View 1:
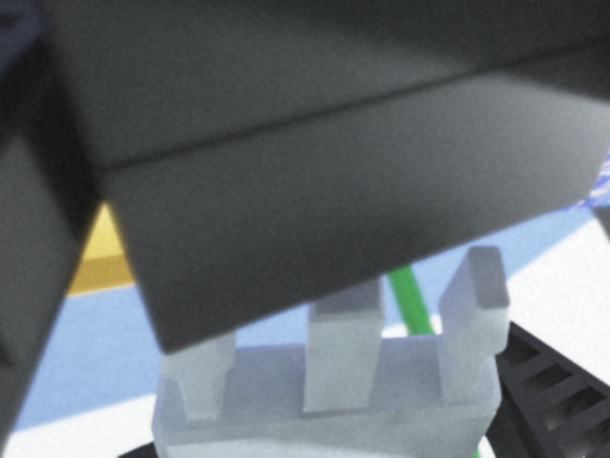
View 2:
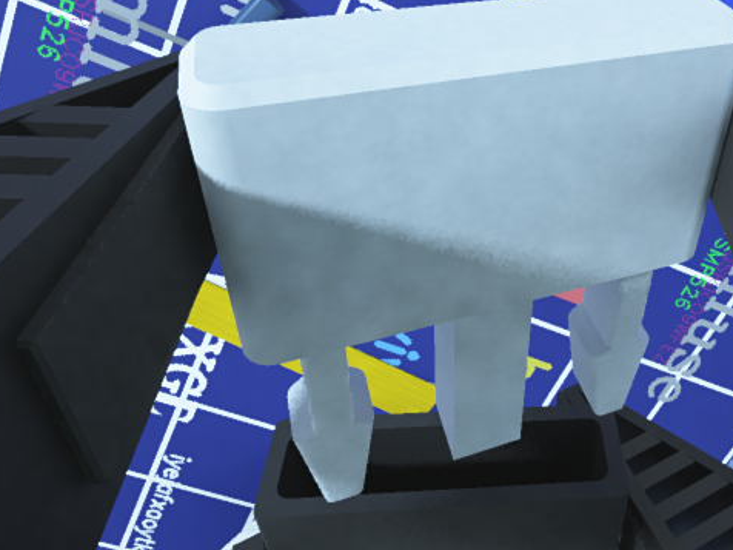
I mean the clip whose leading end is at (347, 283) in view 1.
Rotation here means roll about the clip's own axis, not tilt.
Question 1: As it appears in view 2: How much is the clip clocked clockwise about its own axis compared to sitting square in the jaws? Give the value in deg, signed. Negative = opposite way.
-20

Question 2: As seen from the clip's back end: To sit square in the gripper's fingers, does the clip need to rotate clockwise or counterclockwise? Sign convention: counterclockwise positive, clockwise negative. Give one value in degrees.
-20
